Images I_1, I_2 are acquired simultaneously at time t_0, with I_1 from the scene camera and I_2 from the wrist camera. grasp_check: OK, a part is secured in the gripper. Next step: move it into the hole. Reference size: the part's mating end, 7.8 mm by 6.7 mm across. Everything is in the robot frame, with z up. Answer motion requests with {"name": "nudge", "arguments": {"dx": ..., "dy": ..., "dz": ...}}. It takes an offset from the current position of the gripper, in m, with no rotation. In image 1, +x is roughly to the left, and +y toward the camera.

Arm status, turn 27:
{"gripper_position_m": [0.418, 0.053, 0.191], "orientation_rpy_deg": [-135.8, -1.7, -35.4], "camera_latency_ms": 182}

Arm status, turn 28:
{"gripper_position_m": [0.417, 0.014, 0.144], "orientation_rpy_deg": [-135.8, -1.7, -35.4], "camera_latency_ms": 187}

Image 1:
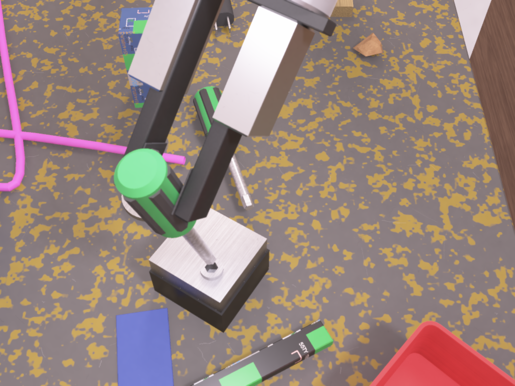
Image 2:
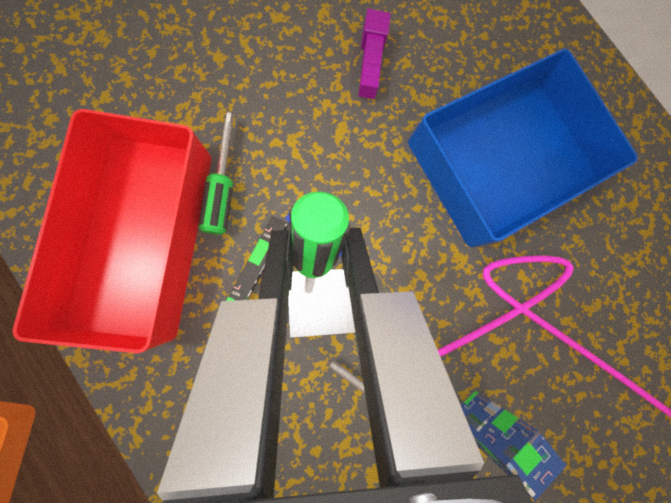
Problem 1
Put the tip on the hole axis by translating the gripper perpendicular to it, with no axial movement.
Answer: {"name": "nudge", "arguments": {"dx": 0.000, "dy": 0.000, "dz": 0.000}}
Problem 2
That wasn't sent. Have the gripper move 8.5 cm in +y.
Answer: {"name": "nudge", "arguments": {"dx": 0.000, "dy": 0.085, "dz": 0.000}}
